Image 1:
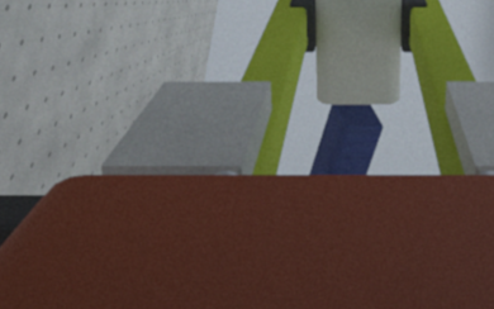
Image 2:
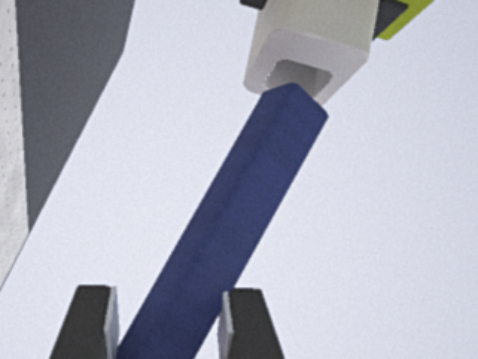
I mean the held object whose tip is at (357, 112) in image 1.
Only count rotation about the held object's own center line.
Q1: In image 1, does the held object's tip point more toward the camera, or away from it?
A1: toward
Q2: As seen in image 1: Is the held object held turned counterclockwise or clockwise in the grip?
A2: counterclockwise
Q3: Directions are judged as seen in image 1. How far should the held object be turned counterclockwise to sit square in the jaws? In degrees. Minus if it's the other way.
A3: -26.6
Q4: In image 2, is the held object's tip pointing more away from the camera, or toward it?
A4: away
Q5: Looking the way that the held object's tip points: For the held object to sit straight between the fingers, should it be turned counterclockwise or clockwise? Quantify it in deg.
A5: 26.6° counterclockwise
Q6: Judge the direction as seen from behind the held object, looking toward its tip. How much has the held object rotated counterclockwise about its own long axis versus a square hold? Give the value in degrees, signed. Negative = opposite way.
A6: -26.6
